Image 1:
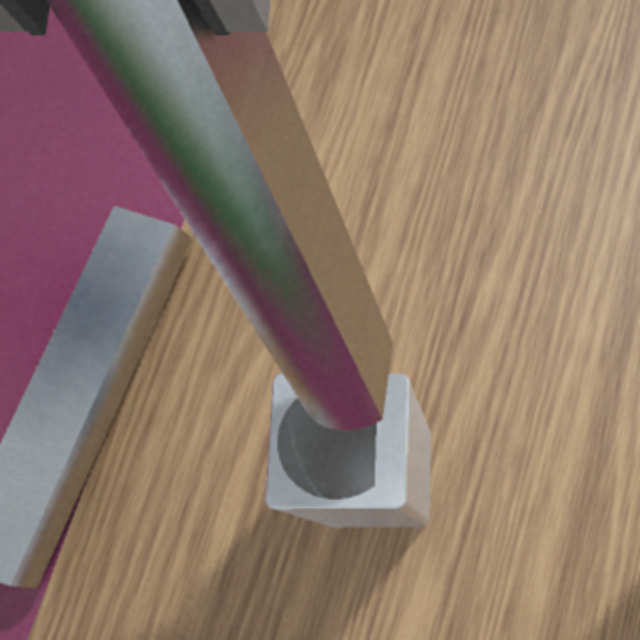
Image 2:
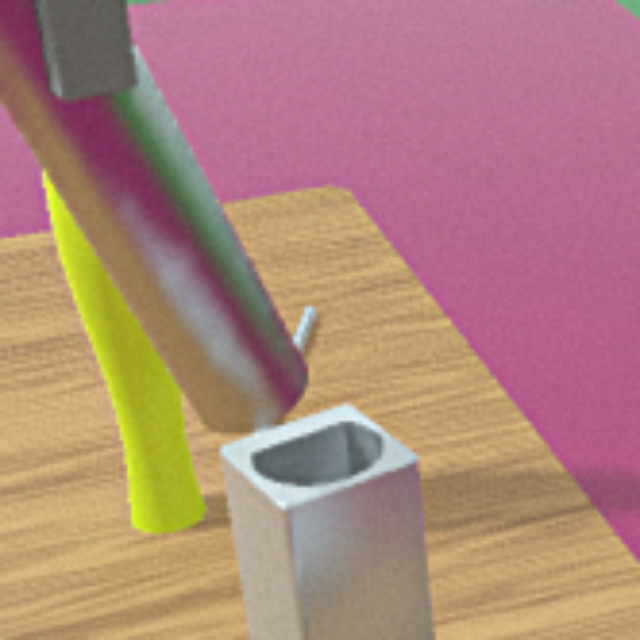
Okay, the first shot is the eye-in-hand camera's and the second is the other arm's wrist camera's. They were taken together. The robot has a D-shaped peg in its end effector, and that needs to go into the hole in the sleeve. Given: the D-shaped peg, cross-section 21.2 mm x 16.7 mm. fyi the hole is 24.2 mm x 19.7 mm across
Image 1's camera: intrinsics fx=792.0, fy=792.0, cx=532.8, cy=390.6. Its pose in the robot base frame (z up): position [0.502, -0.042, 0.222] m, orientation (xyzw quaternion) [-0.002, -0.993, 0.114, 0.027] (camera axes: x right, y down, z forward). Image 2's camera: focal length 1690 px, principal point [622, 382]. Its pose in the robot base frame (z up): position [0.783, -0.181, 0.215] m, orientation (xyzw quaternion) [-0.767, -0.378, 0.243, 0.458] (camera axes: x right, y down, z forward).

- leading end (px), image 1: [356, 381]
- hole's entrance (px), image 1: [338, 439]
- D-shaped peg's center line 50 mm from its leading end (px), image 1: [250, 171]
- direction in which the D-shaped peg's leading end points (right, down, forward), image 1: [0.10, 0.55, 0.83]
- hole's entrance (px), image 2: [317, 452]
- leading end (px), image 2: [252, 389]
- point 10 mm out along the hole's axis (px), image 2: [311, 404]
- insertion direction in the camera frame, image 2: [0.03, 0.89, 0.46]
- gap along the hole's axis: 13.6 mm
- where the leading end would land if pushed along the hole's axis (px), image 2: [261, 455]
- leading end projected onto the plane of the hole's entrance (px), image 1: [367, 397]
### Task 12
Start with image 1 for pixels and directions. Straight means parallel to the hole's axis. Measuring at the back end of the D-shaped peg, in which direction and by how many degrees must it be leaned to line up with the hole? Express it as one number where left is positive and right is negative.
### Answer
-9°
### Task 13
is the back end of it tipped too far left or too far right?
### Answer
left
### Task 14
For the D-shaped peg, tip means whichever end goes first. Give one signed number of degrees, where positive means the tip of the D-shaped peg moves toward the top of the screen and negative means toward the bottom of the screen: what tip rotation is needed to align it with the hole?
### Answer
21
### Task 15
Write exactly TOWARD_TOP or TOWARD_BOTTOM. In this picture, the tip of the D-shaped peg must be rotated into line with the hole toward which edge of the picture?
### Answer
TOWARD_TOP
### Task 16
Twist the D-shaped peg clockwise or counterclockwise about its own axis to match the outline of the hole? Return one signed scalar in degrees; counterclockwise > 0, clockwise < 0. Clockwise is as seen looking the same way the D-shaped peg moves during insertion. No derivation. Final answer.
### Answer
1
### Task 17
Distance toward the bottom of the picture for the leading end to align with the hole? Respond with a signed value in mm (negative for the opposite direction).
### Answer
8.6
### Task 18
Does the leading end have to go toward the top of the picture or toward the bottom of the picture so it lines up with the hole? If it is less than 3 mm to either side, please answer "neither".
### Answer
down
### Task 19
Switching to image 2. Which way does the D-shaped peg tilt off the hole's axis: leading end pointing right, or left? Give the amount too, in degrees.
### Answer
right, 16 degrees
